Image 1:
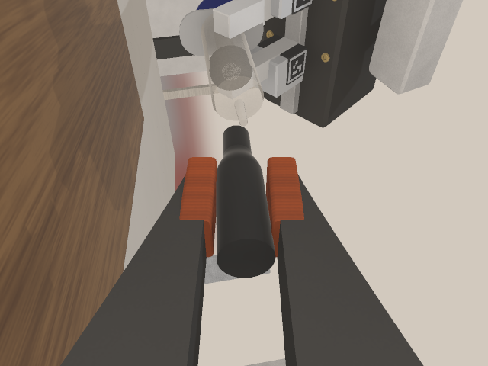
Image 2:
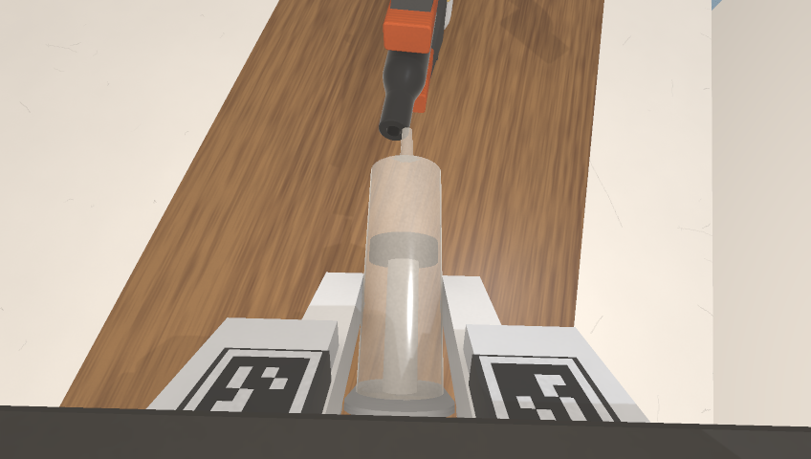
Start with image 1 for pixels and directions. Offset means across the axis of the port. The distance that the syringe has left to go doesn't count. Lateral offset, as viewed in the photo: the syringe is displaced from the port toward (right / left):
Right
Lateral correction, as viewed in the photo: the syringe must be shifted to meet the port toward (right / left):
Left
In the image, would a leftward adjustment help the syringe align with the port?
Yes
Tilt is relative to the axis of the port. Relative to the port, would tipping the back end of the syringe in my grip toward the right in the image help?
Yes
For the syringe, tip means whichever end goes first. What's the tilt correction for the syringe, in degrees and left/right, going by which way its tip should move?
5° left
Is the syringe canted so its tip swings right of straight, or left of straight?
Right
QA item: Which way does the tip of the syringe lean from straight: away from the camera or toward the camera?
The tip leans 7° away from the camera.
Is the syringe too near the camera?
Yes
